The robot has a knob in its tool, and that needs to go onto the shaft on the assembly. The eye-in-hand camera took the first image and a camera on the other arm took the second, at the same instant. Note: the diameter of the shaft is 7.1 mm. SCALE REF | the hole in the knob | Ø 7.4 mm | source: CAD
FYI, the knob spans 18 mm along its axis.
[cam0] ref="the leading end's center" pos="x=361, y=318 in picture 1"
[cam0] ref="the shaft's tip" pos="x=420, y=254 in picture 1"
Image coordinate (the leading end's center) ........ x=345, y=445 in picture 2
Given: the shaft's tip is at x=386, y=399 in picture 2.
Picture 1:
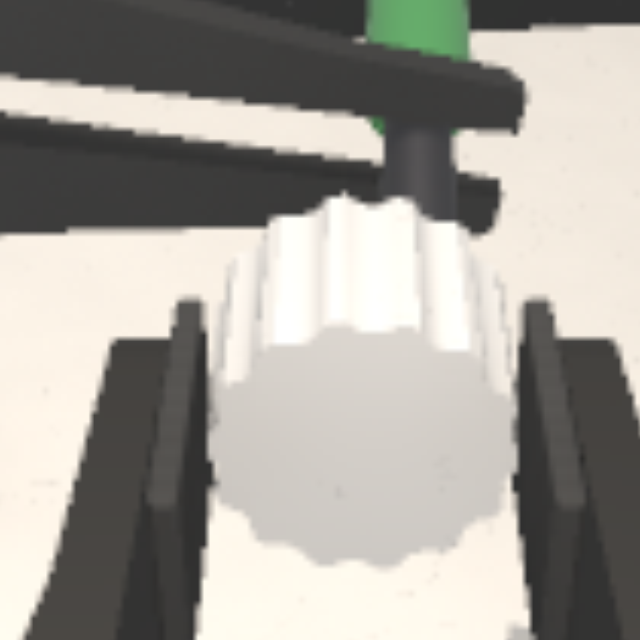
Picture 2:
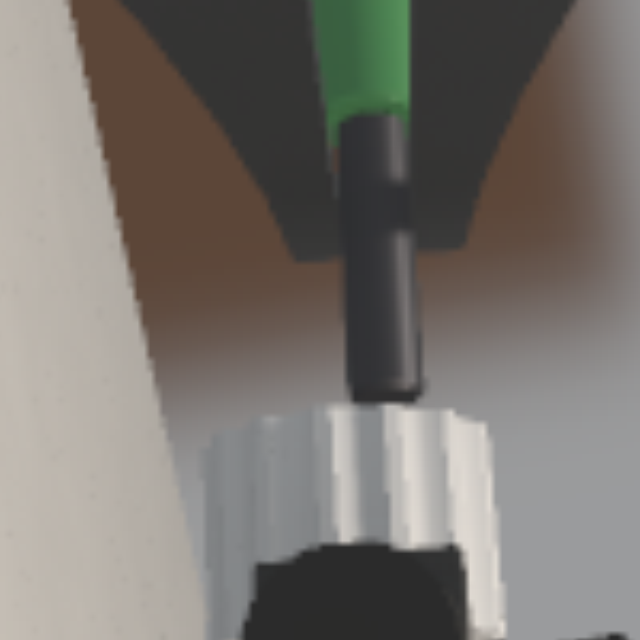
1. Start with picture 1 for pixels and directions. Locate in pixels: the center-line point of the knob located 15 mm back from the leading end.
x=362, y=430
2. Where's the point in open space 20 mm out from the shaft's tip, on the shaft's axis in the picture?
x=421, y=397
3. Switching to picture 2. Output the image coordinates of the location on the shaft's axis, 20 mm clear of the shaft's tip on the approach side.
x=399, y=613
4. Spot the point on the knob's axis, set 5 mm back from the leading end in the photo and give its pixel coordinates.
x=348, y=500
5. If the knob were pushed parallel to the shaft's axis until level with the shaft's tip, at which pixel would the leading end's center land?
x=342, y=385
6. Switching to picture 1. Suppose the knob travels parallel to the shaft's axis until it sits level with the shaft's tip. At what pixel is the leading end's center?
x=363, y=281
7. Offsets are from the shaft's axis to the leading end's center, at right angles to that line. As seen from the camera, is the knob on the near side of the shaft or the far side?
far
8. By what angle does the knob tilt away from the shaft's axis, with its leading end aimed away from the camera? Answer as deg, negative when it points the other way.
0
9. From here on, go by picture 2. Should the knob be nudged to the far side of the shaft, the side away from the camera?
Yes
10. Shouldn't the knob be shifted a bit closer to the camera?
No
